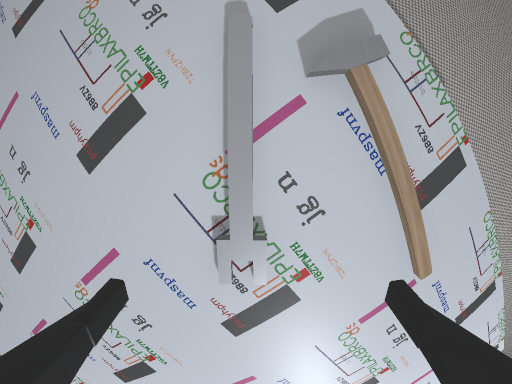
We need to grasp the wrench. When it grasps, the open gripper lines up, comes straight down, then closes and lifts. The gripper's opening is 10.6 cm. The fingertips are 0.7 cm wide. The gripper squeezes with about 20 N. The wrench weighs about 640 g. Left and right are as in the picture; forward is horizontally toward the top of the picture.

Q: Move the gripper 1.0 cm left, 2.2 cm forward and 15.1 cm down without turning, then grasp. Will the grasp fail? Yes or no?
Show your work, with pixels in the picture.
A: Open fingertips: (189, 177) and (303, 177)
Their height above the table: 0.3 cm
Way in: clear.
The fingers overlap it by 0.9 cm from their tips.
Width at the pads: 2.1 cm
Once gripped, the pads press on it head-on.
Weight: about 640 g
Center of mass: (240, 166), 1.0 cm horizontally from the middle of where it's gripped
The pads can hold that.
Answer: No
